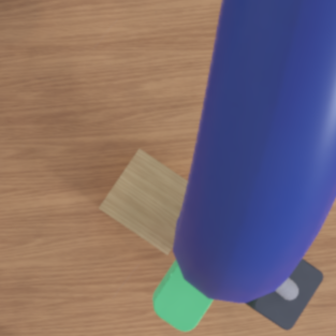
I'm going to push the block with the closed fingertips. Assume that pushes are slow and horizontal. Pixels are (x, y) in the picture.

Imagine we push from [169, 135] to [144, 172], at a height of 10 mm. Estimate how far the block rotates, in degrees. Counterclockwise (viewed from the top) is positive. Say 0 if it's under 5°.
20
